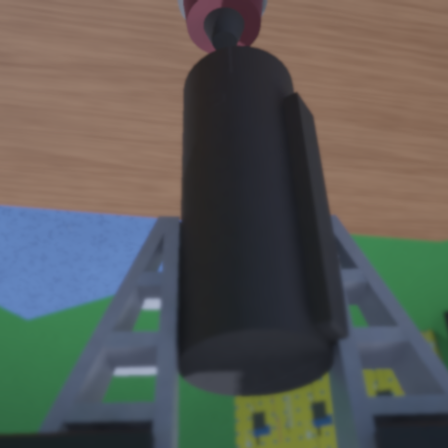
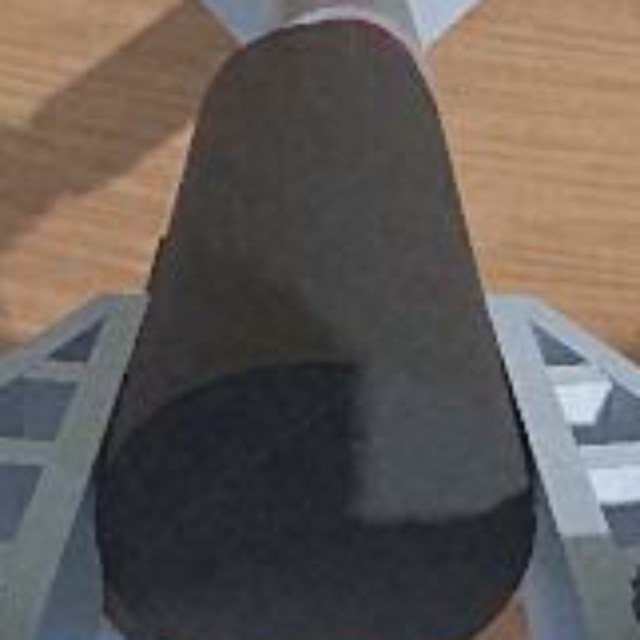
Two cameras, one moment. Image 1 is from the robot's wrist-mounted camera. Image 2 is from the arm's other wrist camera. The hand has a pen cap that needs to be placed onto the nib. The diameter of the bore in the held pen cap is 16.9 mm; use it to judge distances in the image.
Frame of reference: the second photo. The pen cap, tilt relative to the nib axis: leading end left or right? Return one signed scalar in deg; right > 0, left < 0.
0
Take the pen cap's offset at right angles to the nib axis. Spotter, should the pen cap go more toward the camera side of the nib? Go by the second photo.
No
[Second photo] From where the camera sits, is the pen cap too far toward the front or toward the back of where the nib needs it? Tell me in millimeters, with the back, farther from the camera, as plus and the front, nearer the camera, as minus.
-2 mm
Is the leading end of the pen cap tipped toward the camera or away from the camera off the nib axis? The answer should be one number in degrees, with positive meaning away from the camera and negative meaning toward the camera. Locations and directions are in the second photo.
-5
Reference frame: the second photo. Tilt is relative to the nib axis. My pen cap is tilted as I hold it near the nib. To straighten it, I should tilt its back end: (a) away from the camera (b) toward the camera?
b
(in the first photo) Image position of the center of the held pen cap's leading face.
(238, 93)
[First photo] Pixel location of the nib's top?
(224, 42)
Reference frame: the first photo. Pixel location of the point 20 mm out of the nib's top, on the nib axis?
(228, 121)
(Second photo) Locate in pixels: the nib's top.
(343, 128)
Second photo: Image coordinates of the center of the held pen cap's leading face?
(318, 136)
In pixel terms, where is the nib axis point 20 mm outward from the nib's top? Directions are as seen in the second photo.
(346, 198)
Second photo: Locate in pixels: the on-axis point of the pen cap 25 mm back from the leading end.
(317, 271)
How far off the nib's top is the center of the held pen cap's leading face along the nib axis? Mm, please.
11 mm
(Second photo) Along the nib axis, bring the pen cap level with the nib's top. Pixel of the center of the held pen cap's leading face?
(319, 103)
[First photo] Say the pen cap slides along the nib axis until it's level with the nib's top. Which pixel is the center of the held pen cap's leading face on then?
(235, 52)
